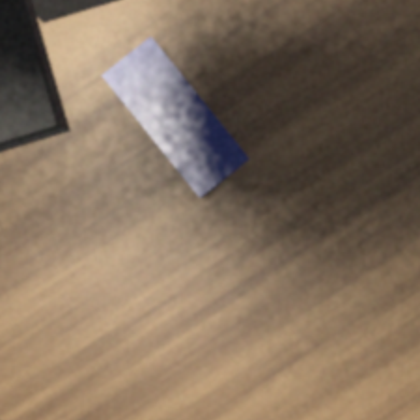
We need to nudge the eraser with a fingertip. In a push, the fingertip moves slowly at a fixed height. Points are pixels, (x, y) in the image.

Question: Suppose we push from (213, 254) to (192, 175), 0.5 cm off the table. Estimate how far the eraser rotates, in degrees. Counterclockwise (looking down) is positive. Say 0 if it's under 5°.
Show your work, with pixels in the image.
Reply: In the image, it goes mostly up.
The center of mass is at (176, 118).
The push's line passes through the center of mass.
Pushing up, through the center of mass, slides it with almost no turn.
Answer: 0
